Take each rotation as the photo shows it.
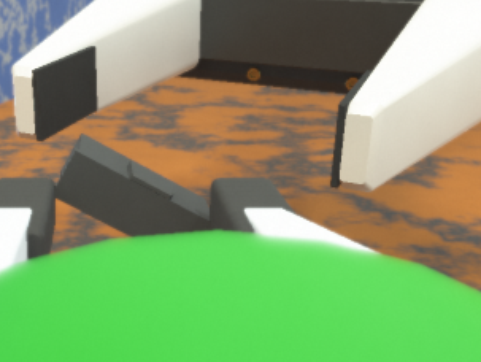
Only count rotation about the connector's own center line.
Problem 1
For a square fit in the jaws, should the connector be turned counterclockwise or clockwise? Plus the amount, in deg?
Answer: Counterclockwise, 29 degrees
